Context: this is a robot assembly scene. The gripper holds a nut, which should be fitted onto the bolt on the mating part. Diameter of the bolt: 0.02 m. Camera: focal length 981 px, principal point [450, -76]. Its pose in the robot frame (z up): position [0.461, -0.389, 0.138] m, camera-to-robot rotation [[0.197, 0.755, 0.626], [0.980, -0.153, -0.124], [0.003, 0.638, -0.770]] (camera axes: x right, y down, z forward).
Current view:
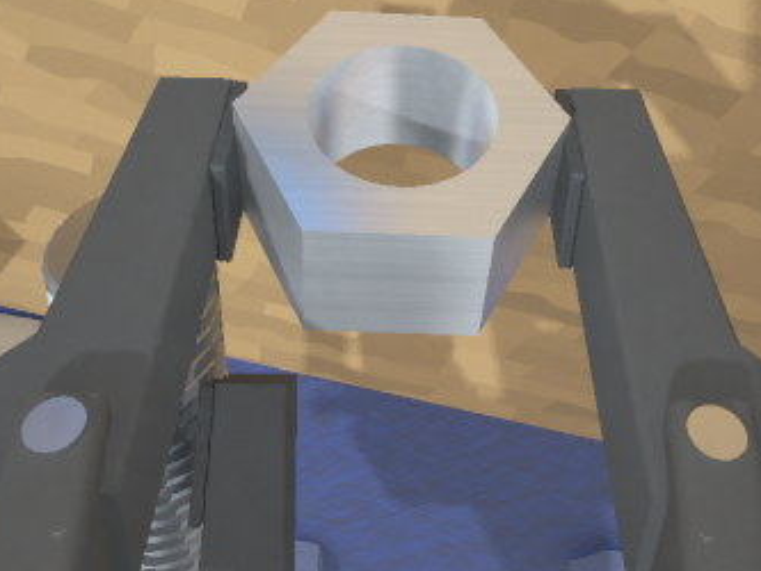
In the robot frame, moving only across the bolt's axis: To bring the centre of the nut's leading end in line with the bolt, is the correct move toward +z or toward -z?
+z

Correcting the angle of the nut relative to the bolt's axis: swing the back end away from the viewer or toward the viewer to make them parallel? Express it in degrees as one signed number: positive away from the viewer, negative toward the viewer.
8

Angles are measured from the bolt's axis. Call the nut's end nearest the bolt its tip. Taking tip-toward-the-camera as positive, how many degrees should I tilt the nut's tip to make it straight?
8 degrees

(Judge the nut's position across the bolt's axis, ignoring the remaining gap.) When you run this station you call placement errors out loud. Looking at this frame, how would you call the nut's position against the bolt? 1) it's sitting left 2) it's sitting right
2

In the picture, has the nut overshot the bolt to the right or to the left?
It has overshot to the right.

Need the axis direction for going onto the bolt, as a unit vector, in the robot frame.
[0.95, -0.24, 0.20]

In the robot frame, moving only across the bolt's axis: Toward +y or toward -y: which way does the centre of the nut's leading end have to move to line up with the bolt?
-y

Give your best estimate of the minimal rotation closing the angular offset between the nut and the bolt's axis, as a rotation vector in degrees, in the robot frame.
[-2, -7, 1]
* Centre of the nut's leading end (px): [396, 210]
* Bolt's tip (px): [129, 241]
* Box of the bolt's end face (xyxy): [47, 187, 208, 304]
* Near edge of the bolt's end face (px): [123, 303]
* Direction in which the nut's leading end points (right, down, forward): [-0.08, 0.81, 0.58]
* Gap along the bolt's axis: 0.0033 m
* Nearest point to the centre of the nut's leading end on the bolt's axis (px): [126, 220]
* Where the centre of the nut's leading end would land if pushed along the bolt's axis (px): [395, 230]
